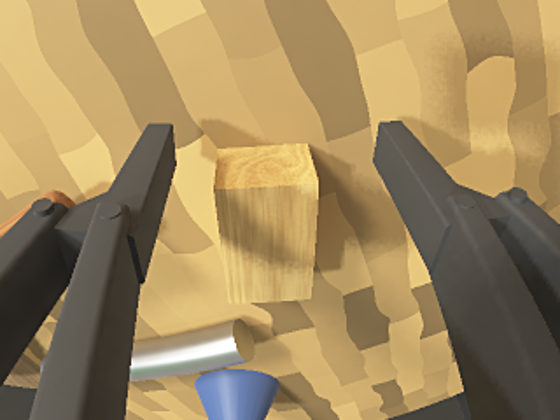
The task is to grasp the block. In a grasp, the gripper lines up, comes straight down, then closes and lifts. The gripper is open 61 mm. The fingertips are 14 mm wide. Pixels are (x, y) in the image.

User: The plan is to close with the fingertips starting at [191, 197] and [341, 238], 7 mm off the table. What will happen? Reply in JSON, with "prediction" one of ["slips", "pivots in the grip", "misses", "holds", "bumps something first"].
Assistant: {"prediction": "holds"}
